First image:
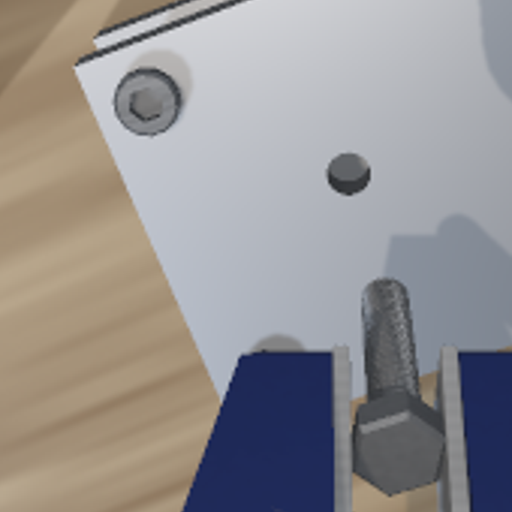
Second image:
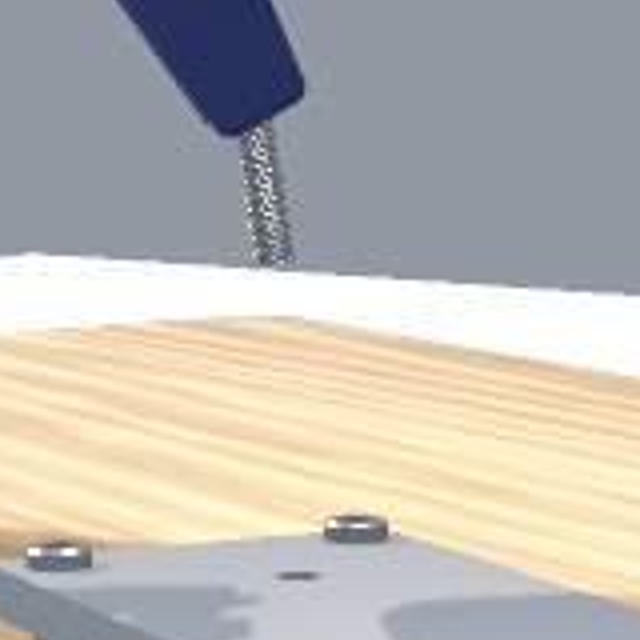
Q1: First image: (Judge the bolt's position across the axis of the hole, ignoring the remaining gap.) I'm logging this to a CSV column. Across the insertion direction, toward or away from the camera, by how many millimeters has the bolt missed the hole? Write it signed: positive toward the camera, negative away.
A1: -2

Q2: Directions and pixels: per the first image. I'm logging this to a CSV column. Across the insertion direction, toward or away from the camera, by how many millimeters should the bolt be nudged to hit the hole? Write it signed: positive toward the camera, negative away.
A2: 2

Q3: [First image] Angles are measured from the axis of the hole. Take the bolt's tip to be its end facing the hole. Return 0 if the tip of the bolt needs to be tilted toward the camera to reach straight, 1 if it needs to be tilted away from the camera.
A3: 1

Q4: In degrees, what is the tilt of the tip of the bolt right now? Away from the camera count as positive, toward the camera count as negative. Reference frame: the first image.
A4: -8°

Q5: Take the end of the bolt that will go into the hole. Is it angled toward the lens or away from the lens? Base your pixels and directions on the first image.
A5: Toward the lens

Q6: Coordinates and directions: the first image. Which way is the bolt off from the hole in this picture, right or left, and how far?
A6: Right, 2 mm
